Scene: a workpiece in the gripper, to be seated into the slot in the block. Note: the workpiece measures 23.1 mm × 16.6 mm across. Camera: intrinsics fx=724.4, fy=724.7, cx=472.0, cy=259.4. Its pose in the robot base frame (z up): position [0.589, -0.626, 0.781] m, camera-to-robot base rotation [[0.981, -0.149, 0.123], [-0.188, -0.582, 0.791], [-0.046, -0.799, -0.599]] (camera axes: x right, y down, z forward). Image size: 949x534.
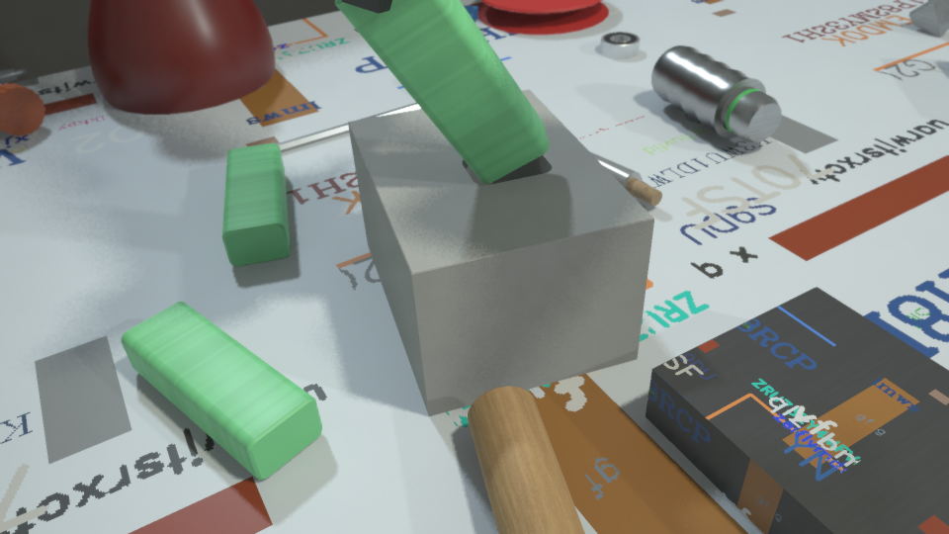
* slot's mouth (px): [506, 164]
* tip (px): [514, 153]
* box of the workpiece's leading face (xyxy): [481, 122, 549, 185]
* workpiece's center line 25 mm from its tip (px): [469, 94]
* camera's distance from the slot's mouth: 22.8 cm
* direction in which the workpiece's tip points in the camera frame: [0.53, 0.57, 0.63]
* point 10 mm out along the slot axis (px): [505, 135]
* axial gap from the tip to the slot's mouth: 6.3 mm
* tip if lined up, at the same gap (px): [506, 146]
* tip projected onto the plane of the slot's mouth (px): [514, 171]
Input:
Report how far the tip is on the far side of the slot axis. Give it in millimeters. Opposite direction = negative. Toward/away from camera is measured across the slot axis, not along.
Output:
-4.6
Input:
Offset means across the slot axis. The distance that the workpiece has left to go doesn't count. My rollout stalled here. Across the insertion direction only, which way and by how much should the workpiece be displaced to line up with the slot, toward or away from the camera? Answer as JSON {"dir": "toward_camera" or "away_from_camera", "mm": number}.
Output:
{"dir": "away_from_camera", "mm": 4.6}
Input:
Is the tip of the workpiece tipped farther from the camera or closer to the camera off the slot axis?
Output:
farther
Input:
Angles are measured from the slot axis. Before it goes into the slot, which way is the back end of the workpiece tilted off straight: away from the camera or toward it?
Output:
The back end is tilted 12° toward the camera.
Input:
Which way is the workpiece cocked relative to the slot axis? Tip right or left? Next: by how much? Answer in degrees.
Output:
29° right
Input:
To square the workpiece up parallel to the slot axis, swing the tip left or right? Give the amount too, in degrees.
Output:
29° left
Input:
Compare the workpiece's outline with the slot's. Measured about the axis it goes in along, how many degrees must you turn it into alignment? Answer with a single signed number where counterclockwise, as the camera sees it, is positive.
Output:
+15 degrees
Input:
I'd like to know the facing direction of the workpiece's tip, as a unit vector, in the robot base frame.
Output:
[0.52, 0.07, -0.85]
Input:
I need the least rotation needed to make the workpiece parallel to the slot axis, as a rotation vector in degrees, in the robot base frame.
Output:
[-4, 31, 0]
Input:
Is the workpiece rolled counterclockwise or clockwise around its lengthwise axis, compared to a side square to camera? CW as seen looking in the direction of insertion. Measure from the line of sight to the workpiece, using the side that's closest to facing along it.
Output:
clockwise
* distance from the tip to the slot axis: 5.2 mm
